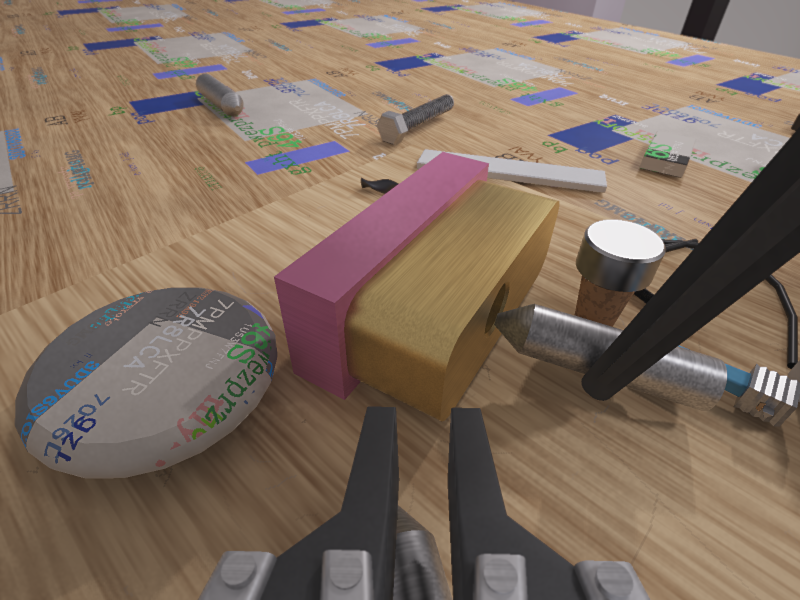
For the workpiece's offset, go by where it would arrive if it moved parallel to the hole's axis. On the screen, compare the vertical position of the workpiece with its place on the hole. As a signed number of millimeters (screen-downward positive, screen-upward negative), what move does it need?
-3 mm
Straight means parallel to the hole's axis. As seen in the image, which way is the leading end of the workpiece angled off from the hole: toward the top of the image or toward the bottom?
bottom
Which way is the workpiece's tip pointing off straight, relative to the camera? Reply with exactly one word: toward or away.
toward
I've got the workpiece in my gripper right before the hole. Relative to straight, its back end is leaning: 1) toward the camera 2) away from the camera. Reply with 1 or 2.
2
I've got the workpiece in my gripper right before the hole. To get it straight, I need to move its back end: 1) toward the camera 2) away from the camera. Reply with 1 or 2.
1
